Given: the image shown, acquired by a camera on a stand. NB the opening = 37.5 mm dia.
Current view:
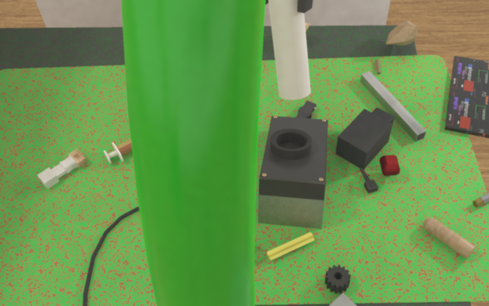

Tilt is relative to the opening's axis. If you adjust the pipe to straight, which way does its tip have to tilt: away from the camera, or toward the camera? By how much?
Away from the camera, 5 degrees
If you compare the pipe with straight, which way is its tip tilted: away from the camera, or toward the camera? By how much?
Toward the camera, 5 degrees
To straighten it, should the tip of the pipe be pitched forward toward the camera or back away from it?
The tip should be pitched back away from the camera.
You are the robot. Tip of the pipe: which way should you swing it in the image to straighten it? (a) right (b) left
b
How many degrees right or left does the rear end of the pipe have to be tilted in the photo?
8° right.
